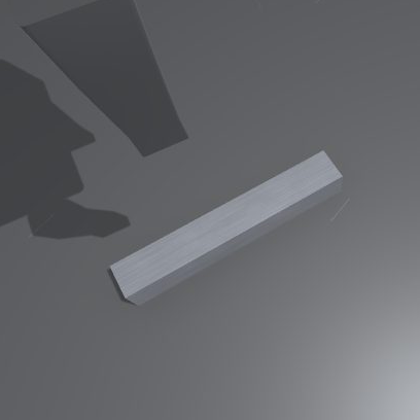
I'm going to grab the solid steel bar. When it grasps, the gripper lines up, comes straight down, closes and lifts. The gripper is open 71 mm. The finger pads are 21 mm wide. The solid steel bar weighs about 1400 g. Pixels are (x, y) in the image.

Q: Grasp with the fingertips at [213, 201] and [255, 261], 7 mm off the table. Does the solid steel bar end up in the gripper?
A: Yes.
